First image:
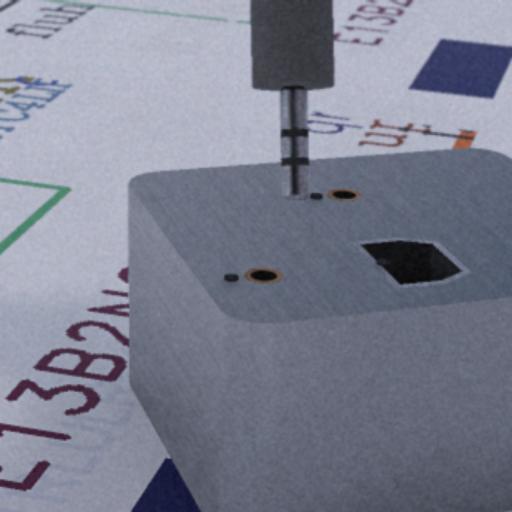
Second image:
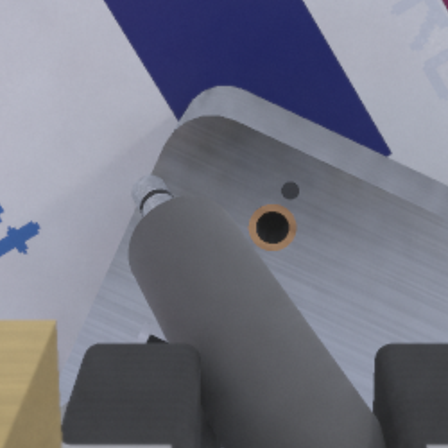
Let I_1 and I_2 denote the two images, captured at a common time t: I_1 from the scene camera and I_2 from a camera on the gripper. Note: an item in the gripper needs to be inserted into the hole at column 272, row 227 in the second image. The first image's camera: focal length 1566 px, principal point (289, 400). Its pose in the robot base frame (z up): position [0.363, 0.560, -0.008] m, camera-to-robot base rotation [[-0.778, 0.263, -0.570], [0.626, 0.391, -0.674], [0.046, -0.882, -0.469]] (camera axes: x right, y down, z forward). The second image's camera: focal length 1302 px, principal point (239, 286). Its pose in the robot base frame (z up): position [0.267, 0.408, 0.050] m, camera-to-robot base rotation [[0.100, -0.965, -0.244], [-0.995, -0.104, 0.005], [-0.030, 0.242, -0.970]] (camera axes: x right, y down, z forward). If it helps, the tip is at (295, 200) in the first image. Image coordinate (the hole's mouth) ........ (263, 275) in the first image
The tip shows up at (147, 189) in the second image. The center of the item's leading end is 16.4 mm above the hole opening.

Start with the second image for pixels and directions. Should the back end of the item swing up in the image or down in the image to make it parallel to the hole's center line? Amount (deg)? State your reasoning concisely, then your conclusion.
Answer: Tip at (147, 189)
30 mm back along its center line: (235, 333)
If it were straight, that would be at (109, 255)
The difference has a component of 84.1 px down in the image
At about 12.36 px/mm, that's 84.1 / 12.36 = 6.8 mm
Its back end leans asin(6.8 / 30) = 13° that way, so its tip points up in the image
Answer: up, 13°

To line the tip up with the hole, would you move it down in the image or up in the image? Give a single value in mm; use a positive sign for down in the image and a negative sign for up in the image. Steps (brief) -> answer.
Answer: Tip at (147, 189), hole at (272, 227)
Gap along the axis ≈ 16.4 mm
Pushed straight in, it lands at (162, 164)
Its miss has a component of 62.7 px up in the image
Scale that way ≈ 8.81 px/mm
Offset = 62.7 / 8.81 = 7.1 mm
Answer: 7.1

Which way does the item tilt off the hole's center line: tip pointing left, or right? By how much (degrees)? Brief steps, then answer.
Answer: Tip at (147, 189)
30 mm back along its center line: (235, 333)
If it were straight, that would be at (109, 255)
The difference has a component of 123.2 px right
At about 12.74 px/mm, that's 123.2 / 12.74 = 9.7 mm
Its back end leans asin(9.7 / 30) = 19° that way, so its tip points left
Answer: left, 19°

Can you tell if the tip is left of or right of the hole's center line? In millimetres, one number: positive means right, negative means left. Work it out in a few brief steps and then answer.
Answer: Tip at (147, 189), hole at (272, 227)
Gap along the axis ≈ 16.4 mm
Pushed straight in, it lands at (162, 164)
Its miss has a component of 110.1 px left
Scale that way ≈ 8.92 px/mm
Offset = 110.1 / 8.92 = 12.3 mm
Answer: -12.3
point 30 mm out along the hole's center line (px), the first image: (272, 61)
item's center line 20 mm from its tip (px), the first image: (292, 37)
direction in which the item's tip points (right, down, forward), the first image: [0.02, 1.00, 0.09]
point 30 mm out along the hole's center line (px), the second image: (270, 293)
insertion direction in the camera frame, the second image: [0.03, -0.24, 0.97]
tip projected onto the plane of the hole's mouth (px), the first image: (289, 319)

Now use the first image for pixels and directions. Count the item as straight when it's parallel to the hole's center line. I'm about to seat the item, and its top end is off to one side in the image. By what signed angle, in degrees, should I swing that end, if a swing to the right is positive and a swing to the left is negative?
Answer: 4°

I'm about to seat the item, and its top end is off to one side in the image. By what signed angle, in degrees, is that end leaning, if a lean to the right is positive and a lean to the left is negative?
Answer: -4°
